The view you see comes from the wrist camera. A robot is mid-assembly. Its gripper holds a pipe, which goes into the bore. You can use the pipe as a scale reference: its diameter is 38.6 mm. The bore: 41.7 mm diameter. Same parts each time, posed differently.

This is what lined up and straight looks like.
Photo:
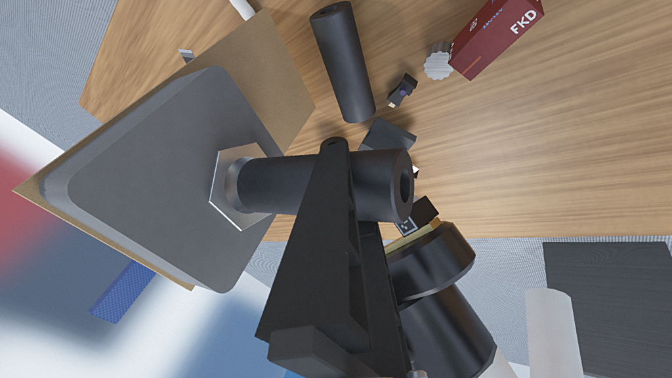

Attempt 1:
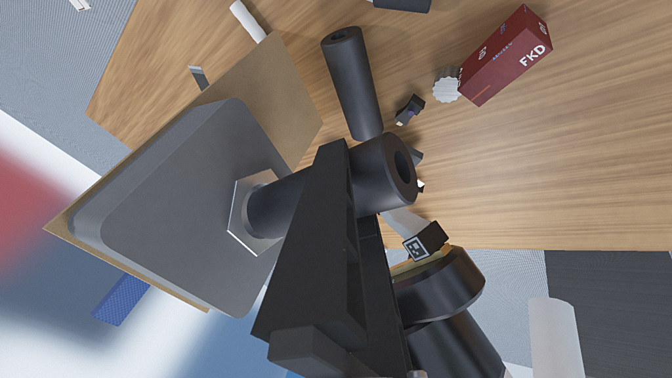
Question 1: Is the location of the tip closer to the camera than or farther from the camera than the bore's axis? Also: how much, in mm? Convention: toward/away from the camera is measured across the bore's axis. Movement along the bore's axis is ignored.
Closer, 2 mm
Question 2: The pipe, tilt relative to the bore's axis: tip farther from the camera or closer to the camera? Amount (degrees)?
Farther, 7 degrees
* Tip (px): (269, 212)
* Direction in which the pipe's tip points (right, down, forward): [-0.78, 0.27, 0.57]

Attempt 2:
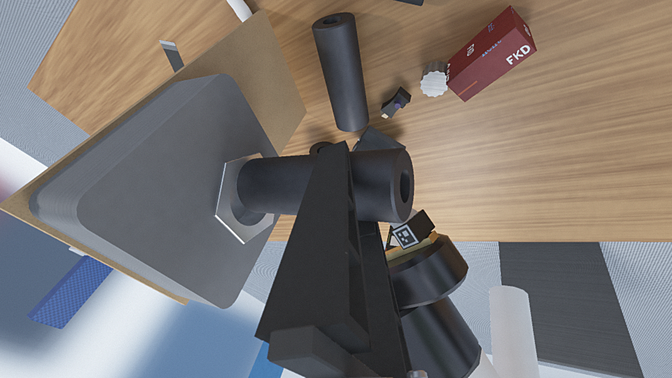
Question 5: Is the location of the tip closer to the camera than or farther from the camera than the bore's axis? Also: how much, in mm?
Farther, 1 mm
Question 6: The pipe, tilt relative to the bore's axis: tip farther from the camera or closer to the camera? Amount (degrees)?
Farther, 7 degrees
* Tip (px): (259, 185)
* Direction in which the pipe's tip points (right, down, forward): [-0.86, -0.01, 0.51]

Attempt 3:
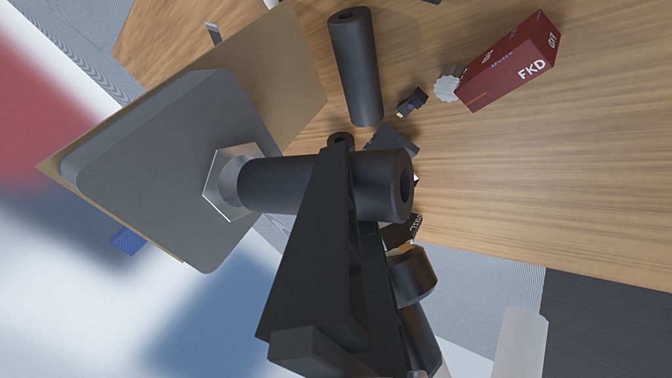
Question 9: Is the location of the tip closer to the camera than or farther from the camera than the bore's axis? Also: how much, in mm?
Closer, 7 mm
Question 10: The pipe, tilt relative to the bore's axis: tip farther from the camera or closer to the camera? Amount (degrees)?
Closer, 1 degree
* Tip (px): (259, 185)
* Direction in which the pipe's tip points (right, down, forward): [-0.86, -0.01, 0.51]

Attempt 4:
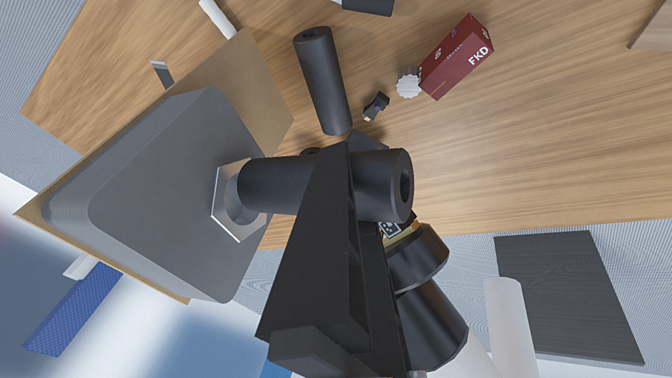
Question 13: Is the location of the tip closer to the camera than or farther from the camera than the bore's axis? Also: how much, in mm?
Closer, 8 mm
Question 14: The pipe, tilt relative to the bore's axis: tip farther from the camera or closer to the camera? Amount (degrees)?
Farther, 8 degrees
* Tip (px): (259, 185)
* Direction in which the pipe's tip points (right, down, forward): [-0.86, -0.01, 0.51]

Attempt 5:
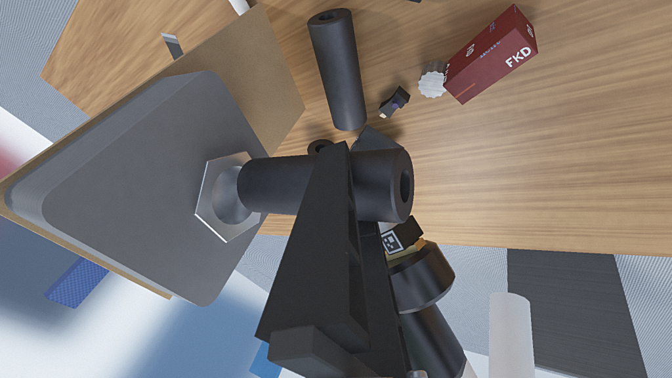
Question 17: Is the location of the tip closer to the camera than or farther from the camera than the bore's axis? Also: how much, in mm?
Farther, 7 mm
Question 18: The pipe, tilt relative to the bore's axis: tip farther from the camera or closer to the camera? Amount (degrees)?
Farther, 5 degrees
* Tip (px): (259, 185)
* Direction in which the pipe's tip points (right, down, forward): [-0.86, -0.01, 0.51]

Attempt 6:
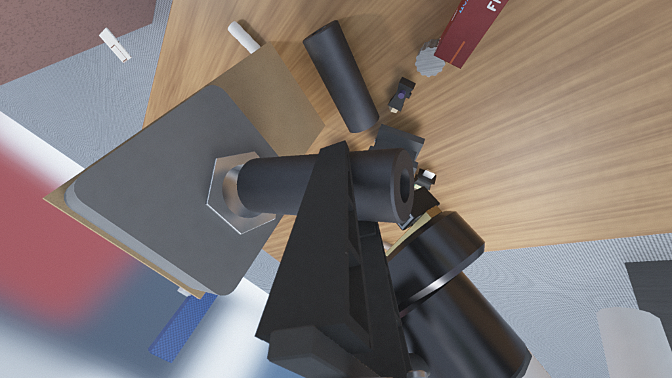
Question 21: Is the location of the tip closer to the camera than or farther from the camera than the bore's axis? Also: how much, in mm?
Closer, 3 mm
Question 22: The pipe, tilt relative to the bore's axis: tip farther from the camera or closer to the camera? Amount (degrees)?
Closer, 7 degrees
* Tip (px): (259, 185)
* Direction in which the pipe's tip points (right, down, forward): [-0.86, -0.01, 0.51]

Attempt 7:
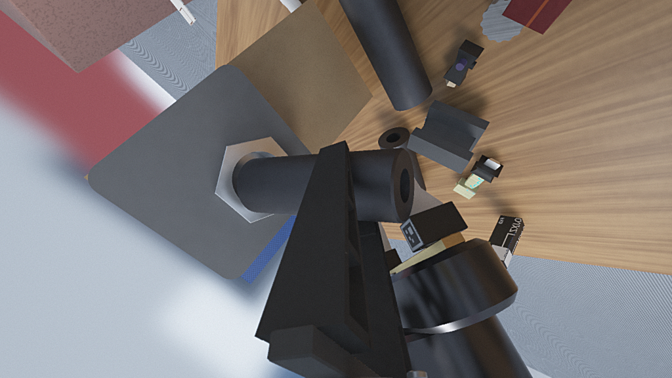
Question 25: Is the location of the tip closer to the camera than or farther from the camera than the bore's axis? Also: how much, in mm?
Closer, 4 mm
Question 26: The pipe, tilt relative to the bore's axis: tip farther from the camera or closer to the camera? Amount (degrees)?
Closer, 24 degrees
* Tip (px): (259, 185)
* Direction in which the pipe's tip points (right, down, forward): [-0.86, -0.01, 0.51]
